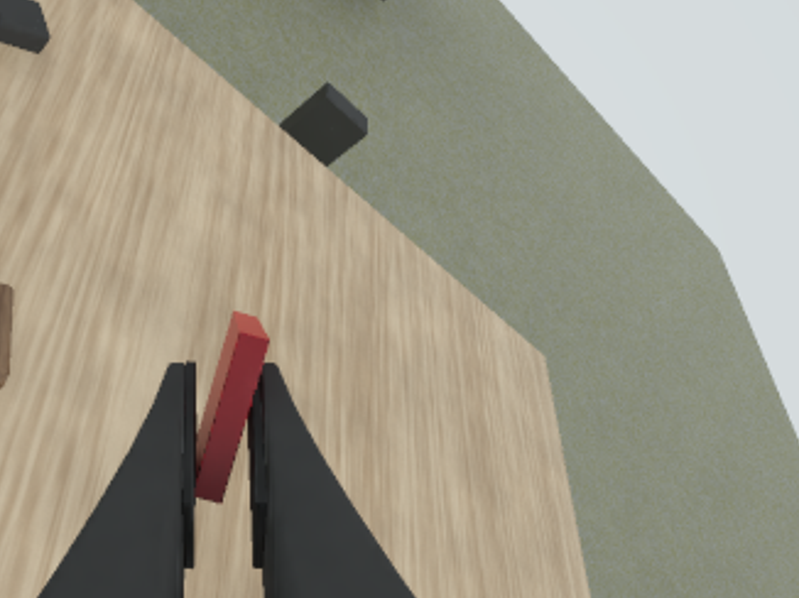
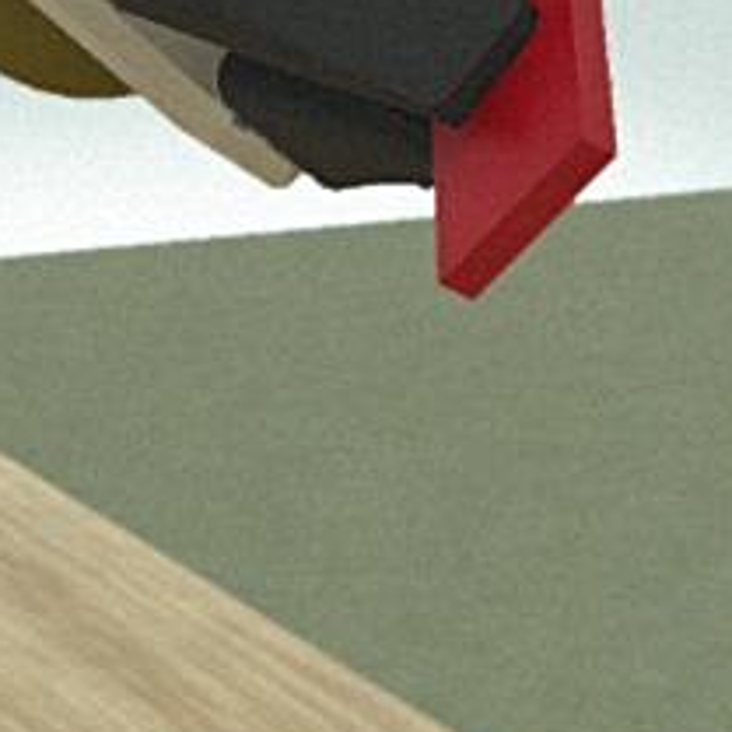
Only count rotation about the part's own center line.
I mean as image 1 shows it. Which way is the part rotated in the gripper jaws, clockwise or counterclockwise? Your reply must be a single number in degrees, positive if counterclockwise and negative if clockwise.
-16
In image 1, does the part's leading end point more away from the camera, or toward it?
Away
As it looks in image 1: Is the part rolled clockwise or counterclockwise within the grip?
Clockwise
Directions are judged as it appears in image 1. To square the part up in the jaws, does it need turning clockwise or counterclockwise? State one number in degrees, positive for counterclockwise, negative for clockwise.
16
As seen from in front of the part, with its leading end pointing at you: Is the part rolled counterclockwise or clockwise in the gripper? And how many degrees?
Counterclockwise, 16°
